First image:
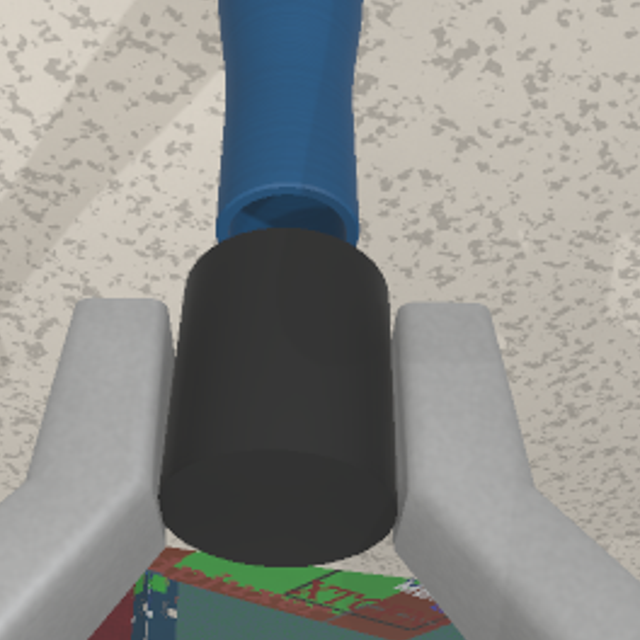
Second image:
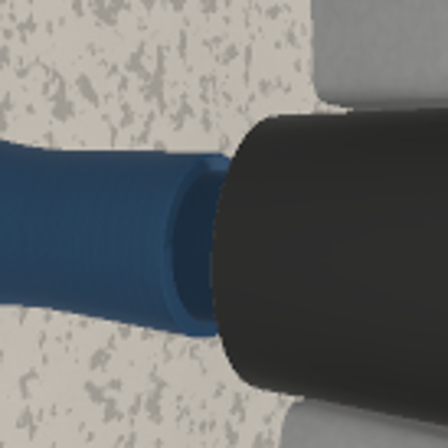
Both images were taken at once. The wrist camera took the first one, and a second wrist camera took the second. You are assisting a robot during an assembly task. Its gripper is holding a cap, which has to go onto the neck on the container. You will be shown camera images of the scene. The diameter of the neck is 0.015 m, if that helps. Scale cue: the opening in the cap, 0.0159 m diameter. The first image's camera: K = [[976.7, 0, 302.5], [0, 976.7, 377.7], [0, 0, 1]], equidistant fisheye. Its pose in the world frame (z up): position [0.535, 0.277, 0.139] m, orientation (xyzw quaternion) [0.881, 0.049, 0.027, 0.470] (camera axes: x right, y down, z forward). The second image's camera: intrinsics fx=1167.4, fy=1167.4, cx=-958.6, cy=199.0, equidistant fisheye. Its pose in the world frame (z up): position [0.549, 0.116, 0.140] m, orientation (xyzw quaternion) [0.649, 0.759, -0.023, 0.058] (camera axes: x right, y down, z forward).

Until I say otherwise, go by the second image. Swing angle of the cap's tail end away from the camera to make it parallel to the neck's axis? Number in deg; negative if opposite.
-3
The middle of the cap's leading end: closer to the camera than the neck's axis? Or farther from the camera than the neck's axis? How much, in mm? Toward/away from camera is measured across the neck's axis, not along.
1 mm closer
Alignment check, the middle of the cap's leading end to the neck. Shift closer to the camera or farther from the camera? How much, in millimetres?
1 mm farther
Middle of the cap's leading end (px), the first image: (286, 299)
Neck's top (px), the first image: (287, 235)
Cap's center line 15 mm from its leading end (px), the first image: (280, 423)
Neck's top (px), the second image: (214, 246)
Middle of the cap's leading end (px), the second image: (275, 252)
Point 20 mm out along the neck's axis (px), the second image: (396, 266)
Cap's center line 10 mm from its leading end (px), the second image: (373, 260)
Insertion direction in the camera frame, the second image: [0.12, -0.04, 0.99]
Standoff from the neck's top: 8 mm
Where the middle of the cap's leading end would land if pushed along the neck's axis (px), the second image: (209, 245)
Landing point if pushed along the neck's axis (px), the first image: (287, 240)
